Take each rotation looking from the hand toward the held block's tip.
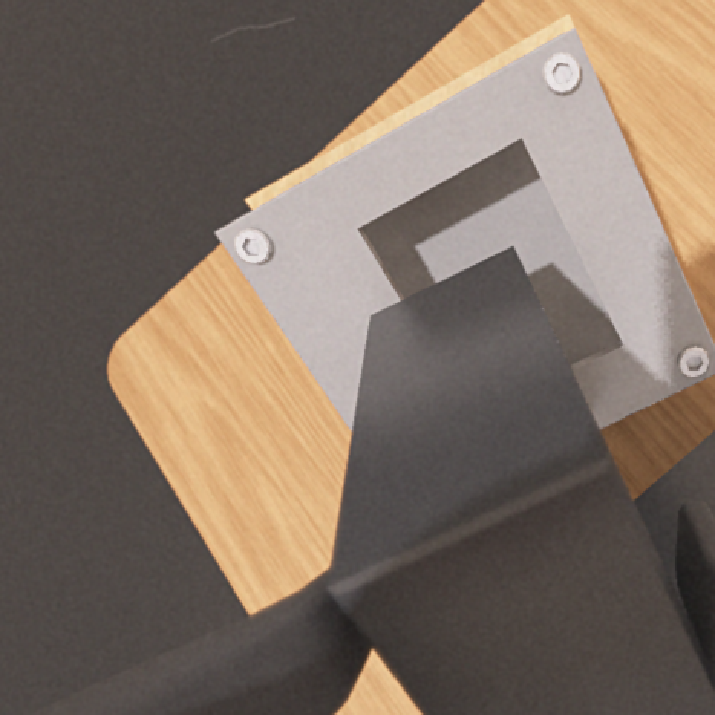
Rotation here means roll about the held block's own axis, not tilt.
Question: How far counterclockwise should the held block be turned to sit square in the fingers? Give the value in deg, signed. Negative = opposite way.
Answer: -24

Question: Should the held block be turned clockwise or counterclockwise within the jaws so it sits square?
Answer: clockwise

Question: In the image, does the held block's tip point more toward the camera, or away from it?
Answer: away
